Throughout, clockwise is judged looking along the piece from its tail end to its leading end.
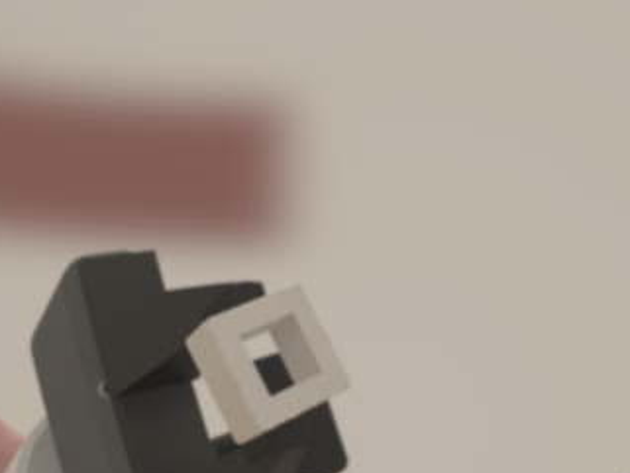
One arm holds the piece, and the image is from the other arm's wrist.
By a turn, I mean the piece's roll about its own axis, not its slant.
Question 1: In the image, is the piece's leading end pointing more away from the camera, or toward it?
toward
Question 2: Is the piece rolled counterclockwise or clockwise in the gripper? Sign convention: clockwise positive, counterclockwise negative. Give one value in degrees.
+11.4
